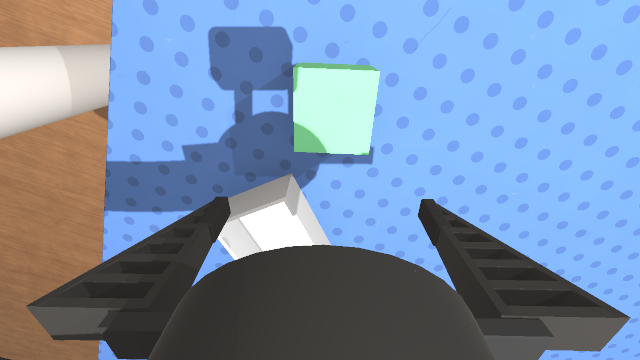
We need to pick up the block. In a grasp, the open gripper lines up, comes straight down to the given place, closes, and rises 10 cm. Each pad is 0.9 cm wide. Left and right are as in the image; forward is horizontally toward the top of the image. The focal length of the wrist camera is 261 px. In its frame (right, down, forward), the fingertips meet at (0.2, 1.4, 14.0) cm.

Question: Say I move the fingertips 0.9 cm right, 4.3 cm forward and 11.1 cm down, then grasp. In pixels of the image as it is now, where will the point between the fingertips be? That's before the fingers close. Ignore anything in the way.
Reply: (336, 87)

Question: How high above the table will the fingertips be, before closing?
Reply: 2.8 cm

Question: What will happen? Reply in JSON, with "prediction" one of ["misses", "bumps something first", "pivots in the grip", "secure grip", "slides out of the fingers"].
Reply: {"prediction": "secure grip"}
